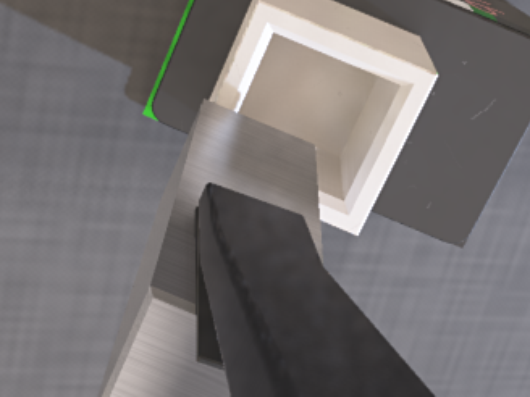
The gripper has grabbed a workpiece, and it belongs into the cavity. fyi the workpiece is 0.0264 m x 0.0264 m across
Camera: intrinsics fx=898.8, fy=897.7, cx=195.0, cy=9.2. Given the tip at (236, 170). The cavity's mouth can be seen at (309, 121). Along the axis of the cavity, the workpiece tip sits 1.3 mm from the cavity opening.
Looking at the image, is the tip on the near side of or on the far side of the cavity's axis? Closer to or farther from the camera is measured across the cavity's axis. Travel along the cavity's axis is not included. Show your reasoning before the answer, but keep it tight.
Tip at (236, 170), cavity at (309, 121)
Gap along the axis ≈ 1.3 mm
Pushed straight in, it lands at (237, 168)
Its miss has a component of 54.2 px to the far side
Scale that way ≈ 4.2 px/mm
Offset = 54.2 / 4.2 = 12.9 mm
Answer: Far side
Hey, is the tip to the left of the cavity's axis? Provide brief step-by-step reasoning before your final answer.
Tip at (236, 170), cavity at (309, 121)
Gap along the axis ≈ 1.3 mm
Pushed straight in, it lands at (237, 168)
Its miss has a component of 67.6 px left
Scale that way ≈ 4.51 px/mm
Offset = 67.6 / 4.51 = 15.0 mm
Answer: Yes
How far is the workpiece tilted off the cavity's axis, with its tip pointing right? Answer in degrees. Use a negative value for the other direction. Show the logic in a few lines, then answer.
Tip at (236, 170)
50 mm back along its center line: (219, 289)
If it were straight, that would be at (216, 289)
The difference has a component of 3.7 px right
At about 5.88 px/mm, that's 3.7 / 5.88 = 0.6 mm
Its tail end leans asin(0.6 / 50) = 1° that way, so its tip points left
Answer: -1
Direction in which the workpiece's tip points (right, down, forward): [0.10, -0.23, 0.97]
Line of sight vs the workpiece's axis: 24 degrees
